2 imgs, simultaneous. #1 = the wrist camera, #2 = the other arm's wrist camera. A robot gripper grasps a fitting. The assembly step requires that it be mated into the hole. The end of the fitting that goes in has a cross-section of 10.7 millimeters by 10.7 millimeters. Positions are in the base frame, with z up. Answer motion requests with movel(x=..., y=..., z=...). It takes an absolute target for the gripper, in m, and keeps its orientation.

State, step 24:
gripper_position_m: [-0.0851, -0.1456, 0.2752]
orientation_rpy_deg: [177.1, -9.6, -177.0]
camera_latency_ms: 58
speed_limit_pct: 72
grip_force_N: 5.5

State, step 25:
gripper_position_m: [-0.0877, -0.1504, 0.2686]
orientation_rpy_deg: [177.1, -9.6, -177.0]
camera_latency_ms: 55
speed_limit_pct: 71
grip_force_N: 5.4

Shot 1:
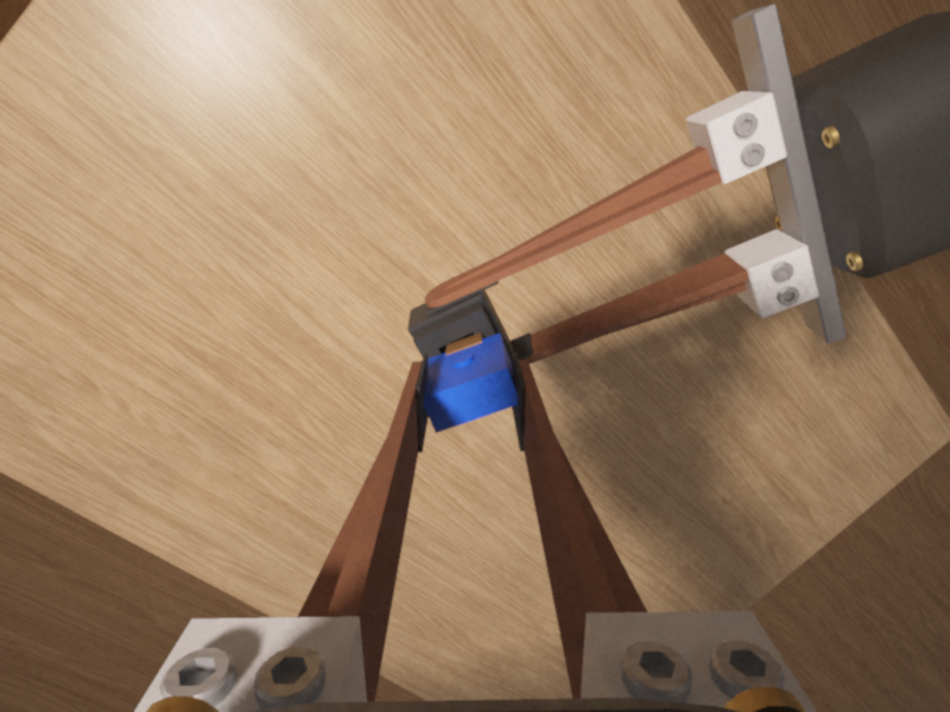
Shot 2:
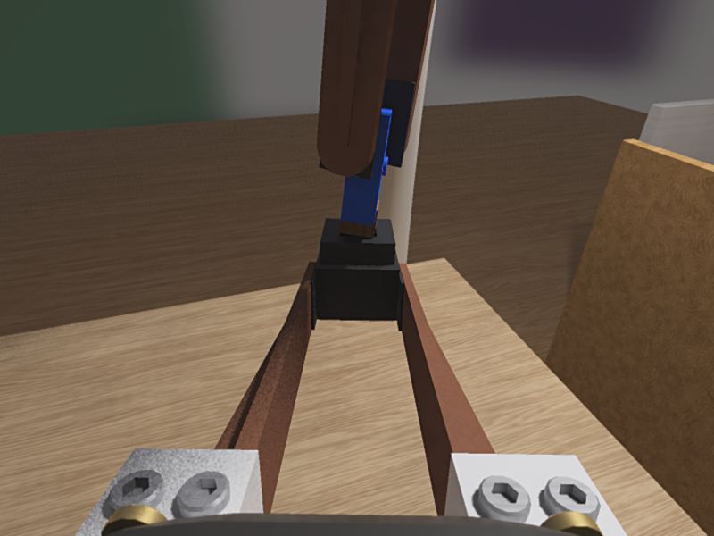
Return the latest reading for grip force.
5.4 N
